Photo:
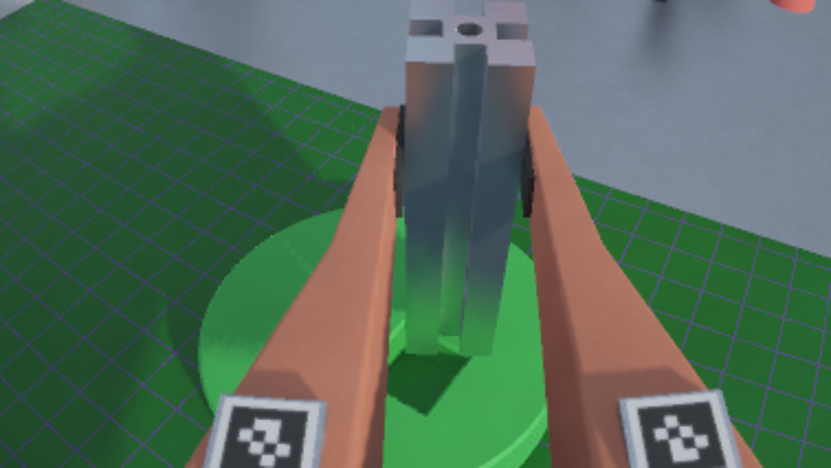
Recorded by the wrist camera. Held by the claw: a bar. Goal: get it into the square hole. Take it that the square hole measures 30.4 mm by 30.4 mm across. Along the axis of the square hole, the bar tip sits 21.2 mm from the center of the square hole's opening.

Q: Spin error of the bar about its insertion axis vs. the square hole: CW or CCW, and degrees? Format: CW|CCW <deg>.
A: CCW 32
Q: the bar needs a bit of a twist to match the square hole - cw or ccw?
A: cw
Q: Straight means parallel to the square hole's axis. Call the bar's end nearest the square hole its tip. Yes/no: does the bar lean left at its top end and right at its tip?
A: no
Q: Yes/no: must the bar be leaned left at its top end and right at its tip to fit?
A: yes
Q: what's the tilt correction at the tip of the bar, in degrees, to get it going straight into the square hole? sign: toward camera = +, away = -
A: +3°
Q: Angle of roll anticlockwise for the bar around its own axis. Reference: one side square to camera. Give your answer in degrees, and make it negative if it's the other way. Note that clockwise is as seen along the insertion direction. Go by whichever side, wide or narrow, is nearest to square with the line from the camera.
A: 3
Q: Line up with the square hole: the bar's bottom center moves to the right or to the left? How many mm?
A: 13.3 mm left
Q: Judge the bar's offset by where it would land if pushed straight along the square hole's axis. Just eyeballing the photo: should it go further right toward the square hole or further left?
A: It should go further left.
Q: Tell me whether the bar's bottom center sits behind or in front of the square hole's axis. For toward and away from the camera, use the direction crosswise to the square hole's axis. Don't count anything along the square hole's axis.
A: behind
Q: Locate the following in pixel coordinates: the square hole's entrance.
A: [414, 365]
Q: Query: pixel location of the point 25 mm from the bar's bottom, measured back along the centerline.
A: [451, 279]
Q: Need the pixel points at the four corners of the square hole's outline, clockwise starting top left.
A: [404, 323], [469, 356], [425, 412], [358, 374]
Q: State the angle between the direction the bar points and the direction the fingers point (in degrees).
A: 87
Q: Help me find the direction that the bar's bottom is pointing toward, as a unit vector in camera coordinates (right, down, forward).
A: [-0.04, 0.79, 0.61]
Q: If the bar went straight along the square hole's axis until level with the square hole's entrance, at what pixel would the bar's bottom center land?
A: [448, 353]
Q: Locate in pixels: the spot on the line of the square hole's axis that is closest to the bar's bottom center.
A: [412, 333]
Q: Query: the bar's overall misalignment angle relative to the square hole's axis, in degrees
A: 4
